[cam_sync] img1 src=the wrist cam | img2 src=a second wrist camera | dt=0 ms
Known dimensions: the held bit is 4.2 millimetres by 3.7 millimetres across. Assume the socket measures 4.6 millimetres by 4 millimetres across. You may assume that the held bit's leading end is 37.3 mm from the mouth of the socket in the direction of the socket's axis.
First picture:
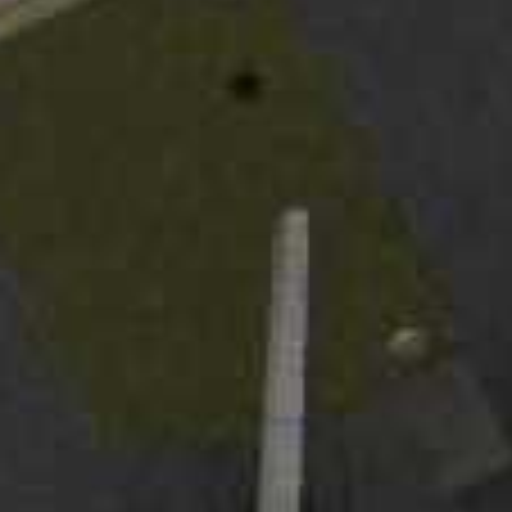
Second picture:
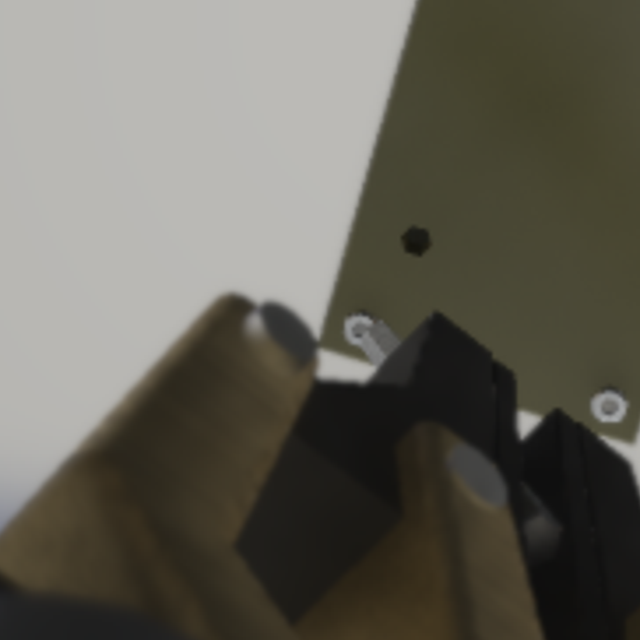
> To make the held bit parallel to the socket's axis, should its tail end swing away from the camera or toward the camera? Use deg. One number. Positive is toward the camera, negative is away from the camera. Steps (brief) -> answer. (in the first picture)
Tip at (297, 221)
30 mm back along its center line: (287, 478)
If it were straight, that would be at (356, 388)
The difference has a component of 76.8 px away from the camera
At about 10.59 px/mm, that's 76.8 / 10.59 = 7.3 mm
Its tail end leans asin(7.3 / 30) = 14° that way, so its tip points toward the camera
=> +14
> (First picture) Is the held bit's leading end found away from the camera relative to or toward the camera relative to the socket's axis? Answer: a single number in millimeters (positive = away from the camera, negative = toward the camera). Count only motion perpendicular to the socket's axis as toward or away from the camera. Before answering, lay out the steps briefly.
The first picture: tip at (297, 221), socket at (246, 88)
The second picture: tip at (378, 338), socket at (416, 241)
Let g be the gap along the axis, d the offset away from the first picture's camera, and s the offset to the right in the first picture
s ≈ 0.5 mm
In the first picture it looks 14.1 mm out along the axis: 0.36 g + 0.93 d = 14.1
In the second picture it looks 11.4 mm out along the axis: 0.32 g - 0.94 d - 0.07 s = 11.4
Solving: g = 37.6 mm, d = 0.6 mm
=> +0.6
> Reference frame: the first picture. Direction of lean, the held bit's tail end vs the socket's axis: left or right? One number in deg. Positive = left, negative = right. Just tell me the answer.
+15
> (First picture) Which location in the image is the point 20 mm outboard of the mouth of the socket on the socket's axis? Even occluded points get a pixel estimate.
(268, 150)
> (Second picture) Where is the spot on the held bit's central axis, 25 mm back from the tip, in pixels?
(431, 407)
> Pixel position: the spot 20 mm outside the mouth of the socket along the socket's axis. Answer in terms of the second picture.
(398, 290)
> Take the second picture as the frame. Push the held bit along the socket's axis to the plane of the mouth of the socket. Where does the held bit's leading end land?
(414, 236)
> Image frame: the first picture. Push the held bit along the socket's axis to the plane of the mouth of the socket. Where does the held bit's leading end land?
(251, 91)
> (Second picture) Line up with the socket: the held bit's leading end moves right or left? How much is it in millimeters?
0.4 mm right
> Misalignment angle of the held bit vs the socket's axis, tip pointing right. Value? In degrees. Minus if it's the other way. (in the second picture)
-16
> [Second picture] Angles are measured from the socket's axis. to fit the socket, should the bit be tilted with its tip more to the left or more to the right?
right
